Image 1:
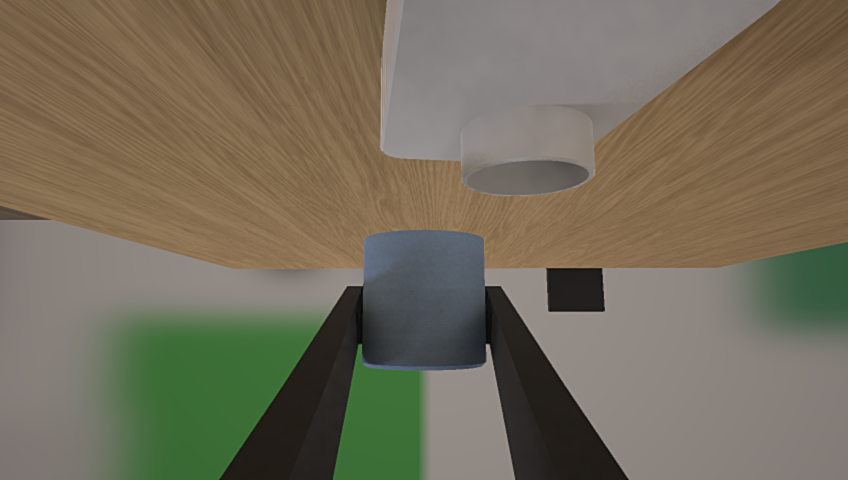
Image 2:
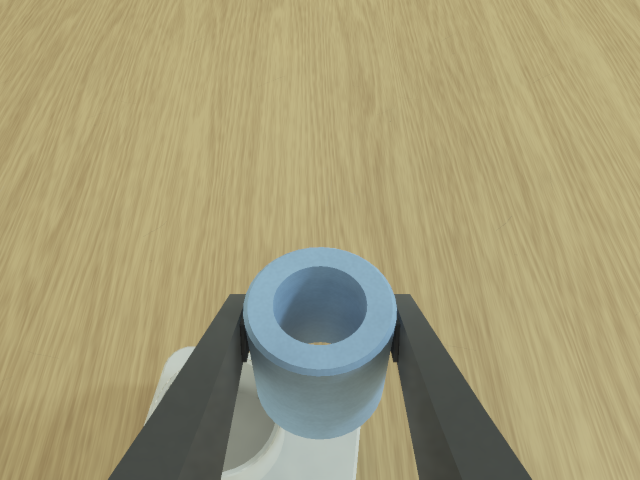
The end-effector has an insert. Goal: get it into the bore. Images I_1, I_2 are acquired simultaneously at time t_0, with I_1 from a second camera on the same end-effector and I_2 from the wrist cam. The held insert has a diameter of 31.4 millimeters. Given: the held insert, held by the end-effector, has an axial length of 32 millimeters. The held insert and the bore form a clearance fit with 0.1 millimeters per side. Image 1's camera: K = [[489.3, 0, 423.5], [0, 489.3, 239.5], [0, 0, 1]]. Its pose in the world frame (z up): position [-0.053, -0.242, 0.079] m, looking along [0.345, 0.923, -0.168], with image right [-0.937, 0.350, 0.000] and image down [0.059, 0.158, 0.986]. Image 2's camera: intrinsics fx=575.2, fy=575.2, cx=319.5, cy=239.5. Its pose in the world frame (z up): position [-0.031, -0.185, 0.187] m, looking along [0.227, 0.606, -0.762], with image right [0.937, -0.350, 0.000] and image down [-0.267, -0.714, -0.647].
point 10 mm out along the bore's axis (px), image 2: (211, 395)
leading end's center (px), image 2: (319, 376)
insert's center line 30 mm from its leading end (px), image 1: (424, 357)
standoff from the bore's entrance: 16.1 mm
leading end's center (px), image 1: (424, 240)
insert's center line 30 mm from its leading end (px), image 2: (319, 308)
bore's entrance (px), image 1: (526, 179)
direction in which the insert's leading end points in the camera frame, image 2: [0.00, 0.65, 0.76]
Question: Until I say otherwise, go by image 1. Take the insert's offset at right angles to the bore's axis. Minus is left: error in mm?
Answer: -27.2 mm
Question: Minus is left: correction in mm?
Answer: 27.2 mm
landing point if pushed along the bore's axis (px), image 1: (424, 182)
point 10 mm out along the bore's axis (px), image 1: (527, 216)
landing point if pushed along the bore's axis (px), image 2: (319, 404)
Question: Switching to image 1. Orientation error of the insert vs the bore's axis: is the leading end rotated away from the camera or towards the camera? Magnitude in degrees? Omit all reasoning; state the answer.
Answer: 0 deg
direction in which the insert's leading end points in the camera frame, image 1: [0.00, -0.99, 0.17]
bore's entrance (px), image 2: (217, 412)
